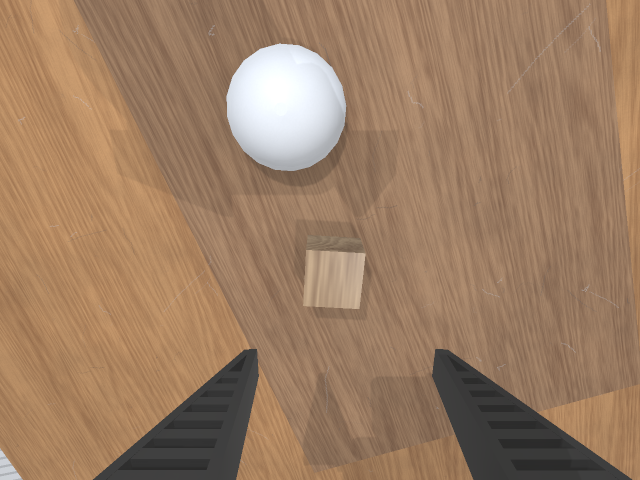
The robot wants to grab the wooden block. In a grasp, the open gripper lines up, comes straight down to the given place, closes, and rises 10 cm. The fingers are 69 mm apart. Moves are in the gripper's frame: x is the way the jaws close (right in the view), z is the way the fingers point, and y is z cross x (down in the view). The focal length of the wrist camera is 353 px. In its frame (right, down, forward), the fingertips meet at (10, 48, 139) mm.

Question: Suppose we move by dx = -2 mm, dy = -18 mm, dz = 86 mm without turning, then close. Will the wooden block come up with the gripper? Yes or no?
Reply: Yes

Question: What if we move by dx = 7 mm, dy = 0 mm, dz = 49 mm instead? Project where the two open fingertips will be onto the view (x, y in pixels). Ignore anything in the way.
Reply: (286, 302) and (418, 302)

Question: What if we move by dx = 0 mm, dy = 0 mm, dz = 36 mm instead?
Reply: (270, 315) and (411, 315)
